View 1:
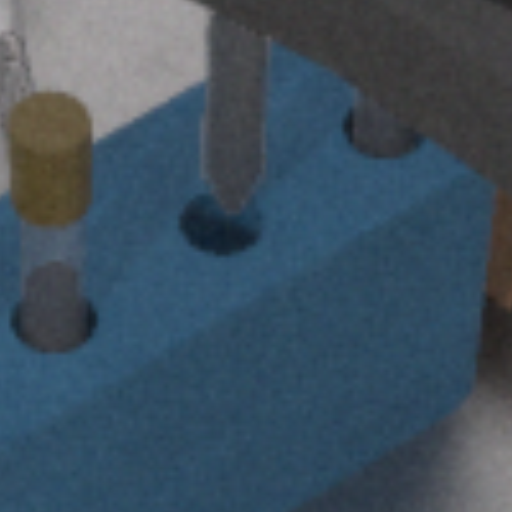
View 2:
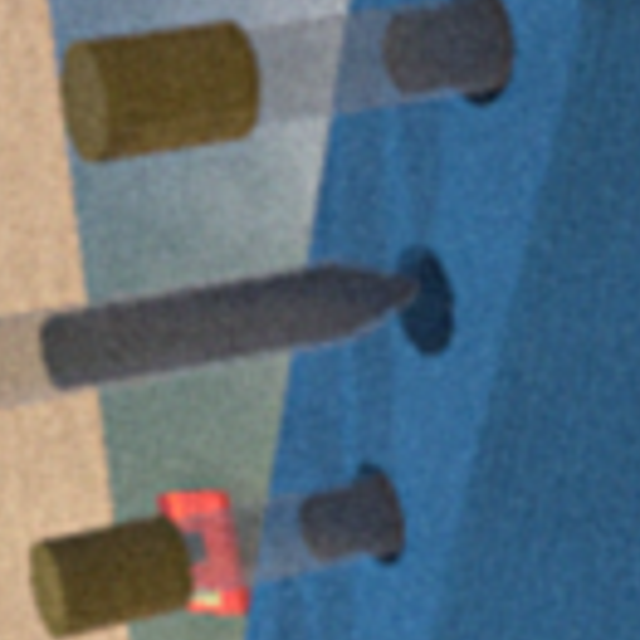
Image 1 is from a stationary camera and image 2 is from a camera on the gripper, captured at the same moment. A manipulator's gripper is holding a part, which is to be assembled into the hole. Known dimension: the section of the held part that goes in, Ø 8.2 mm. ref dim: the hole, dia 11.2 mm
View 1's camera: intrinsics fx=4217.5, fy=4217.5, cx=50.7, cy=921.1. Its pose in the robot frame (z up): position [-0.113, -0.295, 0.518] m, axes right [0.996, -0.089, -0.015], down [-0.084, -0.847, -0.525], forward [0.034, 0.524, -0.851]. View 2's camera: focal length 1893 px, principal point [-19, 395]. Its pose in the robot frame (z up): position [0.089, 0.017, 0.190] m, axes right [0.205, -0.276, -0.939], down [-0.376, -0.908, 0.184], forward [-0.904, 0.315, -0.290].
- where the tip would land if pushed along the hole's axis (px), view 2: [425, 284]
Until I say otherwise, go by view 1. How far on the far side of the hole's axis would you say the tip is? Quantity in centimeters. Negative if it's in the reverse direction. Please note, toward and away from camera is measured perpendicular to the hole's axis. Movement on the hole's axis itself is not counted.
0.12
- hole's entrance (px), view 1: [222, 222]
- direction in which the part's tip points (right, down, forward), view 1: [0.01, 0.53, 0.85]
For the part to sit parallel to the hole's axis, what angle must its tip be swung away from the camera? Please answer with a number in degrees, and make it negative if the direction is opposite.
0
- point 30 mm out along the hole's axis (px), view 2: [138, 355]
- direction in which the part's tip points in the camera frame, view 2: [0.94, -0.18, 0.29]
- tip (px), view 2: [414, 286]
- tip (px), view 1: [231, 210]
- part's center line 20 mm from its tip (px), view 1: [235, 104]
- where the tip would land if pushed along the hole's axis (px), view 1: [231, 215]
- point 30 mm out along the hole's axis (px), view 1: [226, 63]
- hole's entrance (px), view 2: [423, 300]
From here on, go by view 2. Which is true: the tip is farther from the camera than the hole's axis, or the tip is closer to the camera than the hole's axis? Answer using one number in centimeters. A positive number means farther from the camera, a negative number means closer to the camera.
-0.10
